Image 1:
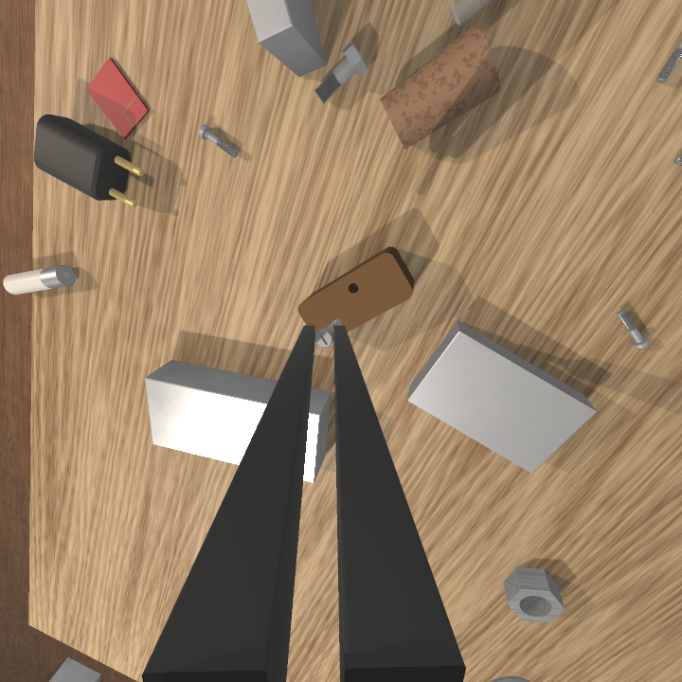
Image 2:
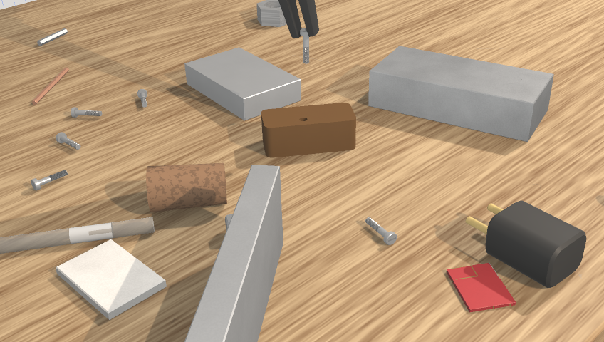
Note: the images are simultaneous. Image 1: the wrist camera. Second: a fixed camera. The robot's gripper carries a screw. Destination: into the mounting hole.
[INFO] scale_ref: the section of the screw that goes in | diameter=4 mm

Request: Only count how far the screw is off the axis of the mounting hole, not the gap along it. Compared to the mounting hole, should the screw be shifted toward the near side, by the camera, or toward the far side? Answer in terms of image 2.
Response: Toward the near side, 6.1 mm.
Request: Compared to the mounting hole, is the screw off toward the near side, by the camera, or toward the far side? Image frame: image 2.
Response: Toward the far side, 6.1 mm.
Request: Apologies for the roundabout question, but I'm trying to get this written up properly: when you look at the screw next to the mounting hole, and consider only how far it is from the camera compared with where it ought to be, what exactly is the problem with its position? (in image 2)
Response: It's too far from the camera
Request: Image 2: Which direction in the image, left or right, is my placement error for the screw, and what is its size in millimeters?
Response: Right, 2.8 mm
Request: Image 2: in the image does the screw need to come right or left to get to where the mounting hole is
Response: left
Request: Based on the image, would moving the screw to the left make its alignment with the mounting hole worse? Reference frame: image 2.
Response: No
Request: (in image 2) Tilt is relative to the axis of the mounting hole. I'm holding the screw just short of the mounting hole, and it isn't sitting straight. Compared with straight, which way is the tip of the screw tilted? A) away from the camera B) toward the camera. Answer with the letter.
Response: A
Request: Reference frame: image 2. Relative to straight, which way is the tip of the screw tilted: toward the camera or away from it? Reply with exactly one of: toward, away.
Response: away
